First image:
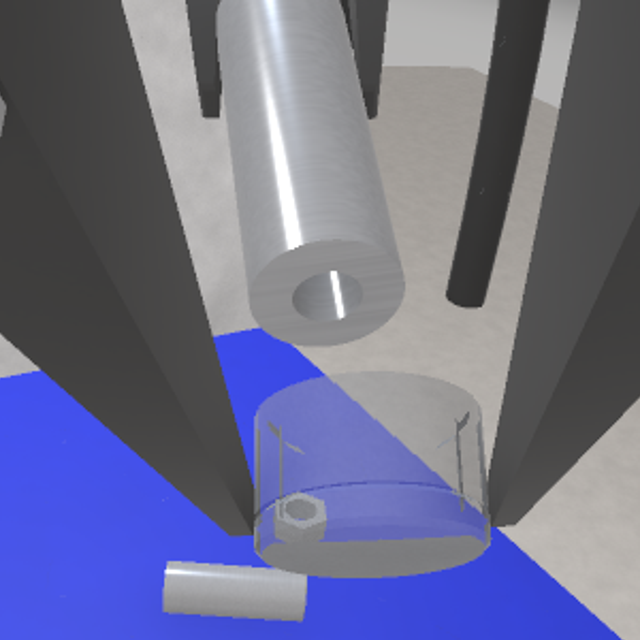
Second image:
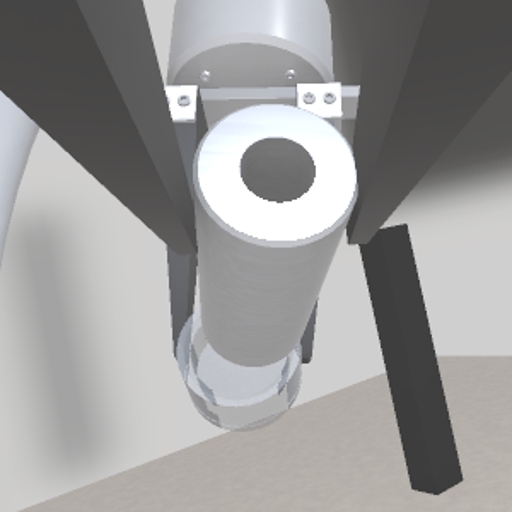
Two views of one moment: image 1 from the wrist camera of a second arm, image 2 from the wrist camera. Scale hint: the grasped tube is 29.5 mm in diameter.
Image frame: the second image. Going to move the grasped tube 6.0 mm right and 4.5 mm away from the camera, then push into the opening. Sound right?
Not yet. That move goes the wrong way. Tilt the grasped tube's back end 5 deg left and 10 deg away from the camera, pivoting on its tip. Shift the grasped tube 6.0 mm left and 4.5 mm away from the camera. Then slide it straight in.
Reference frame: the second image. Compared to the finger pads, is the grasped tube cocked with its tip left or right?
Left
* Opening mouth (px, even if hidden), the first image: (368,421)
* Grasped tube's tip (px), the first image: (328,297)
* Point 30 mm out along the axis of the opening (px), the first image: (363,271)
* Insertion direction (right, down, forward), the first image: [0.04, 0.96, -0.28]
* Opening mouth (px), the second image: (238,346)
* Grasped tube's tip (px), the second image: (253,315)
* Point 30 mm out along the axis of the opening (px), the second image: (229,299)
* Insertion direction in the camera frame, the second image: [0.00, 0.58, 0.81]
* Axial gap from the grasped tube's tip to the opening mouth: 26.7 mm
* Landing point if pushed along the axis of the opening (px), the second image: (260,355)
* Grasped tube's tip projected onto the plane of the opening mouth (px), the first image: (331,430)
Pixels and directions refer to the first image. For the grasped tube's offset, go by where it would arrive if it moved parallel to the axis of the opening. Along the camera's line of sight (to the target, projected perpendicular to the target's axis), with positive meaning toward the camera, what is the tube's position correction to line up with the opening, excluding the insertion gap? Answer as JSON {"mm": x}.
{"mm": 3.4}
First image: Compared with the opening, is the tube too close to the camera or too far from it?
Too far
